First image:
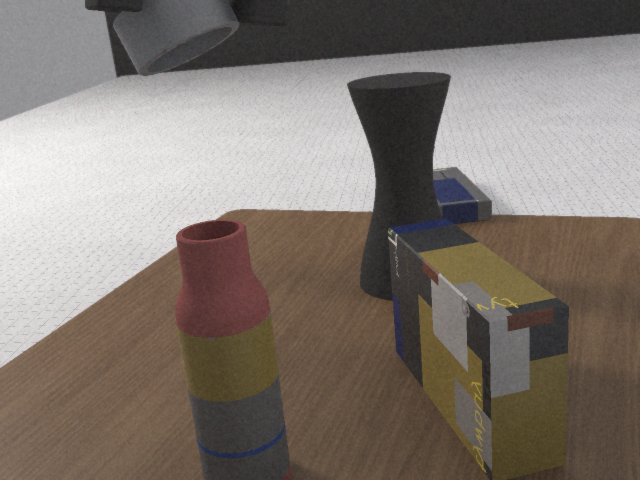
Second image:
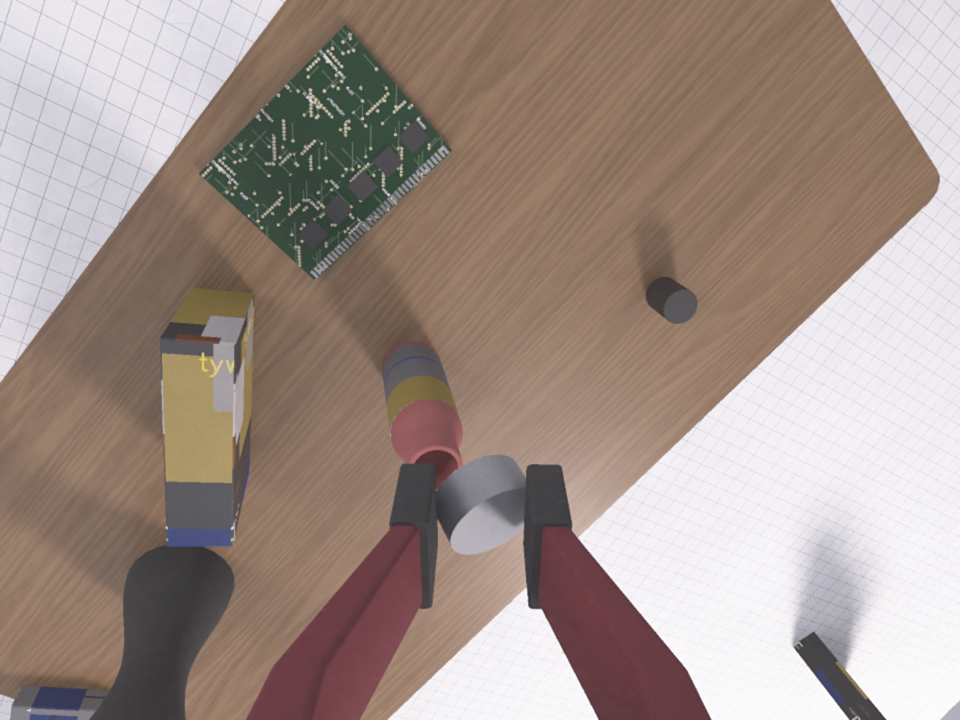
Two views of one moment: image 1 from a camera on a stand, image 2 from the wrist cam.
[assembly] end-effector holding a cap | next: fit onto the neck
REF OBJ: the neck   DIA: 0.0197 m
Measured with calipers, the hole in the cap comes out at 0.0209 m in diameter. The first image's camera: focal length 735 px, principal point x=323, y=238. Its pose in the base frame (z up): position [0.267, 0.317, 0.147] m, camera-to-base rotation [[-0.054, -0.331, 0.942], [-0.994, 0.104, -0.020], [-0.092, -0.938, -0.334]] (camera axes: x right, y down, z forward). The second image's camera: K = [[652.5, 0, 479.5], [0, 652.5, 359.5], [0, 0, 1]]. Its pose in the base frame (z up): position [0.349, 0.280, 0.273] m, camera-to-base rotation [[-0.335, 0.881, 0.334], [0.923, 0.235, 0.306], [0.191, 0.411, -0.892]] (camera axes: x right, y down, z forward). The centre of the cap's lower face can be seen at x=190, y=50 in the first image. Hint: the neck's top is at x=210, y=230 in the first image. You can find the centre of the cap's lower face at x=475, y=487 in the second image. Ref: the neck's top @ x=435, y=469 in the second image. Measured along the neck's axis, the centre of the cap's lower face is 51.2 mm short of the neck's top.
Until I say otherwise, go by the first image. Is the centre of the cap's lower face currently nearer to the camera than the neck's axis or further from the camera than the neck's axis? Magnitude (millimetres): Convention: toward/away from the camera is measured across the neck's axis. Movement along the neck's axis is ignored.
28.5 mm nearer

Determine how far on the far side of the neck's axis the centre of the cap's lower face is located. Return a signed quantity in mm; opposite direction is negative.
-28.5

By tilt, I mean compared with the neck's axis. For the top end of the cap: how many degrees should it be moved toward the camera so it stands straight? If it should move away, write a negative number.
+15°

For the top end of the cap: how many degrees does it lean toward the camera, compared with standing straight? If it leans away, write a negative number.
-15°

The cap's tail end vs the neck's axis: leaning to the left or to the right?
left

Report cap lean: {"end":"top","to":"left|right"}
{"end":"top","to":"left"}

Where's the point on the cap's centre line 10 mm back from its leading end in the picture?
x=168, y=8

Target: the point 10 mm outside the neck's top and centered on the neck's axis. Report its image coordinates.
x=205, y=196

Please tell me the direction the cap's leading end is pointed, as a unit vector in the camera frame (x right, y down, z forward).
[0.46, 0.88, 0.13]

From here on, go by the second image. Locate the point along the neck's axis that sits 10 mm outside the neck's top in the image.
x=439, y=486

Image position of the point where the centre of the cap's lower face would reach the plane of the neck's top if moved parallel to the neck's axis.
x=446, y=396

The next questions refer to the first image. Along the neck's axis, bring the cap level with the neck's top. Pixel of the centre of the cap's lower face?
x=222, y=264

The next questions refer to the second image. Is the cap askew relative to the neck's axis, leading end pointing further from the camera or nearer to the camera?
nearer

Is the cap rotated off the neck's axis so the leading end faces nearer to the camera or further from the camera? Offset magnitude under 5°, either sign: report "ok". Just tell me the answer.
nearer

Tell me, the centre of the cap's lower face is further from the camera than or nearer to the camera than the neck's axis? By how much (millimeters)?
26.7 mm nearer

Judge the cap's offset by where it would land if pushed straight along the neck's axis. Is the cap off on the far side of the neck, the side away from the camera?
No
